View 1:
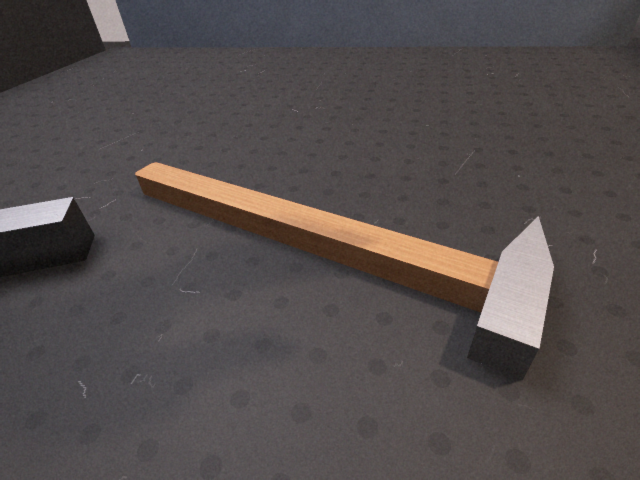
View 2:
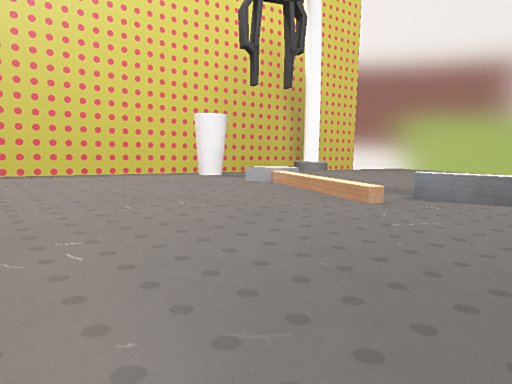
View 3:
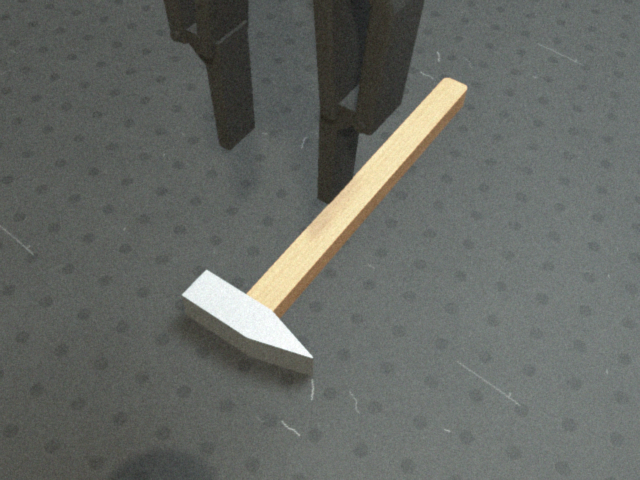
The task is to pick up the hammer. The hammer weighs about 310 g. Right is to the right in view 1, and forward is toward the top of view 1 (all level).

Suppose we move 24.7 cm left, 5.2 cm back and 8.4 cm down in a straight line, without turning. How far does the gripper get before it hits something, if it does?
All the way
